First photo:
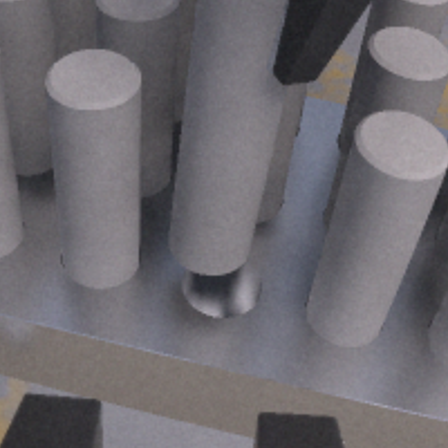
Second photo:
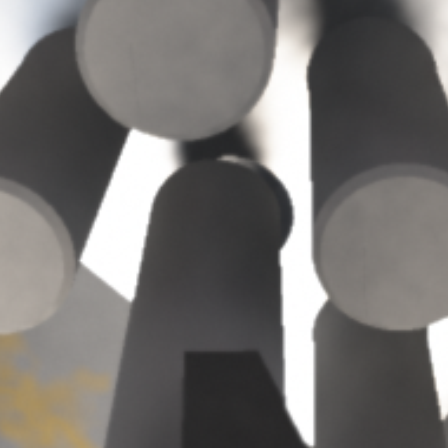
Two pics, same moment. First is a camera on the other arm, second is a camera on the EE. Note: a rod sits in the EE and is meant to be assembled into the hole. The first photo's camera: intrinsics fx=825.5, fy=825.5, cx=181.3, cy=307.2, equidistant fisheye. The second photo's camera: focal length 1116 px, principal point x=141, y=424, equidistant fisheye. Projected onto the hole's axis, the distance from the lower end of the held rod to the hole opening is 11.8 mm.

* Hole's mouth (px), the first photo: x=221, y=284
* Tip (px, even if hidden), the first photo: x=208, y=246
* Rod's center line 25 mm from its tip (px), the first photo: x=220, y=179
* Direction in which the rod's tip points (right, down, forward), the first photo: [-0.09, 0.58, 0.81]
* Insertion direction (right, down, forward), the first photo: [-0.05, 0.58, 0.82]
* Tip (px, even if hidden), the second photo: x=214, y=216
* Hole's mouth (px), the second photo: x=232, y=215
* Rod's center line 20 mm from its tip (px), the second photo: x=210, y=275
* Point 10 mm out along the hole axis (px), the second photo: x=229, y=240
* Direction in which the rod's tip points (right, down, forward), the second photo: [0.09, -0.59, 0.80]
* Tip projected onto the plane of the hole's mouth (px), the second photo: x=219, y=187
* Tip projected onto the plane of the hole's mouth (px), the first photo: x=205, y=273
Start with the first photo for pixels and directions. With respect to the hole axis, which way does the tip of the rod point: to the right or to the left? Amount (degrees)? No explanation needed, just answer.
Left, 2°
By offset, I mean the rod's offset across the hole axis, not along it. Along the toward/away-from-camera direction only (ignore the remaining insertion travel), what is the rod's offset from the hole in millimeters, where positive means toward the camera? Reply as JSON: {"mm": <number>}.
{"mm": -3}
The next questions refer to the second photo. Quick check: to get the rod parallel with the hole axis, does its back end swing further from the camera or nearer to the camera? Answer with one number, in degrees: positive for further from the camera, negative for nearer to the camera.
0
